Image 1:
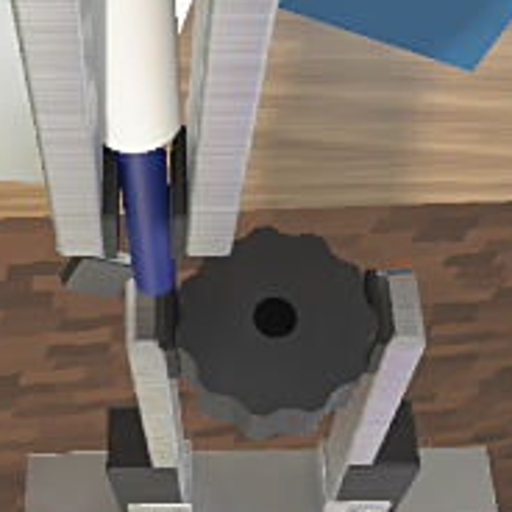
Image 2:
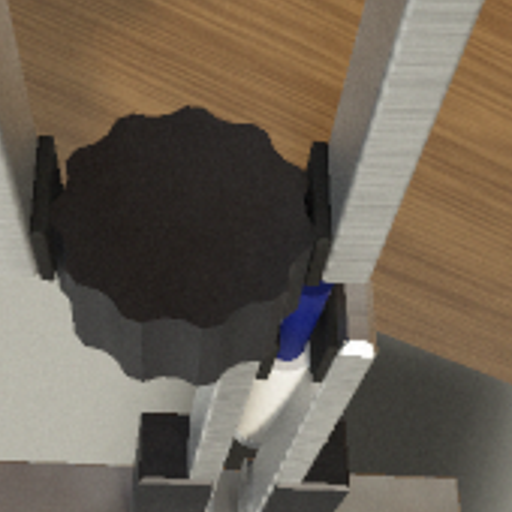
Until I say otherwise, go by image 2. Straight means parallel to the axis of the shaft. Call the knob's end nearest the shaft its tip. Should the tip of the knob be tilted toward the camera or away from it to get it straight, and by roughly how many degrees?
Away from the camera, 11°
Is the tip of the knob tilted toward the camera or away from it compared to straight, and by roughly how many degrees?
Toward the camera, 11°
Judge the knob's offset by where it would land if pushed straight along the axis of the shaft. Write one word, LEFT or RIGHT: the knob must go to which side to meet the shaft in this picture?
RIGHT
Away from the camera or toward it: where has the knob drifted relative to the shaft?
Toward it
